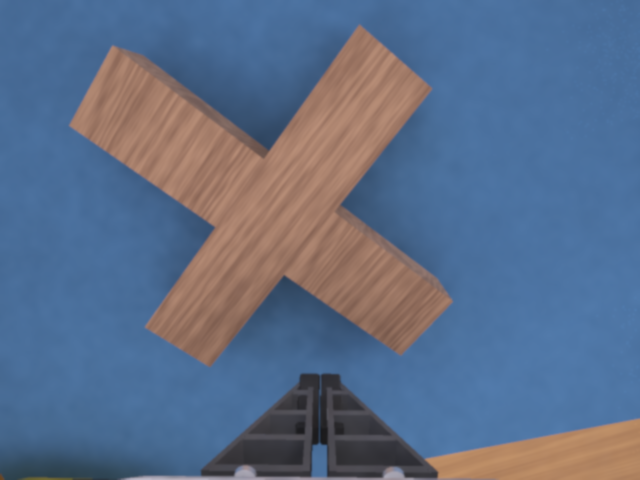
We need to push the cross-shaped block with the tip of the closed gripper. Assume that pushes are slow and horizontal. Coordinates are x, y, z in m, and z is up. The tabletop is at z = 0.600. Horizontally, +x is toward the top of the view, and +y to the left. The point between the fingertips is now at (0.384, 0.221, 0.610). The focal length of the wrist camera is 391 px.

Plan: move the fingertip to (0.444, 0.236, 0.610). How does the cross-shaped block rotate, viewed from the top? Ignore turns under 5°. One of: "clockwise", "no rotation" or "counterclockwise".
no rotation
